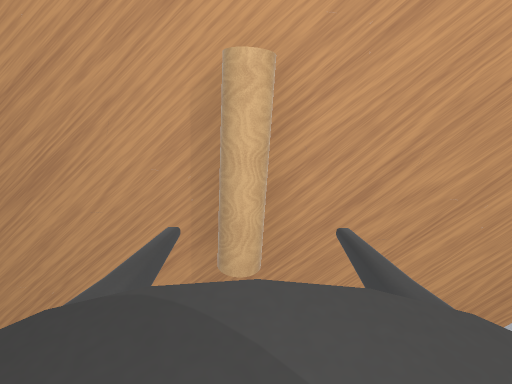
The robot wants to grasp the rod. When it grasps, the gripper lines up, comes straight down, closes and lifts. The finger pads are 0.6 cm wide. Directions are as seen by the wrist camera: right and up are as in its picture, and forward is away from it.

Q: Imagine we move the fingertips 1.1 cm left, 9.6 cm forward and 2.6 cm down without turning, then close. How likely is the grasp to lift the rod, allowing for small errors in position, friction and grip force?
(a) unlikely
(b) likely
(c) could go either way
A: b
